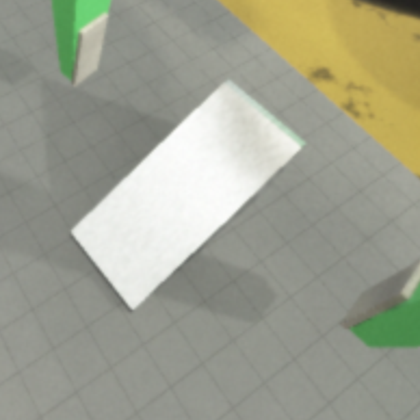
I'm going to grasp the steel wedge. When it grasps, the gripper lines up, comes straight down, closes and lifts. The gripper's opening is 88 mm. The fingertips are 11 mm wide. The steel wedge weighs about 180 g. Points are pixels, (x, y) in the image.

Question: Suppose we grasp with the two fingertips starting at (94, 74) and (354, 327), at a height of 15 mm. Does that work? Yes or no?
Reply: Yes
